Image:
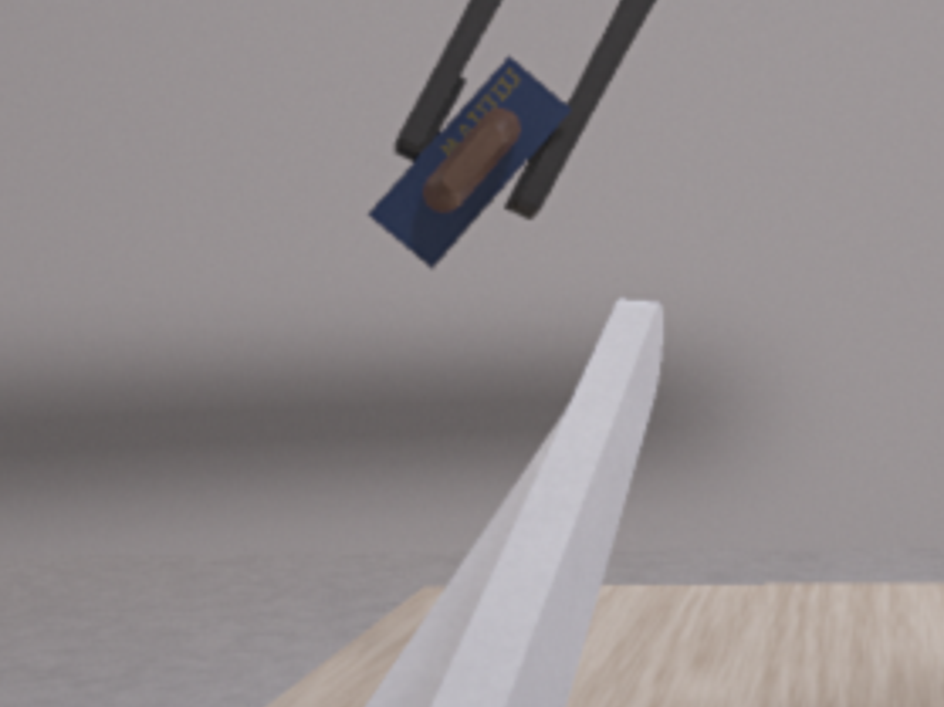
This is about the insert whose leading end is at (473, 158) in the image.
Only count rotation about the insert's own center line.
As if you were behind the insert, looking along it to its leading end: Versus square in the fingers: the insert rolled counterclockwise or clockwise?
Counterclockwise
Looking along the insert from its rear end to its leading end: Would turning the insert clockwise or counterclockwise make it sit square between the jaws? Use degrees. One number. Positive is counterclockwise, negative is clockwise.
-13
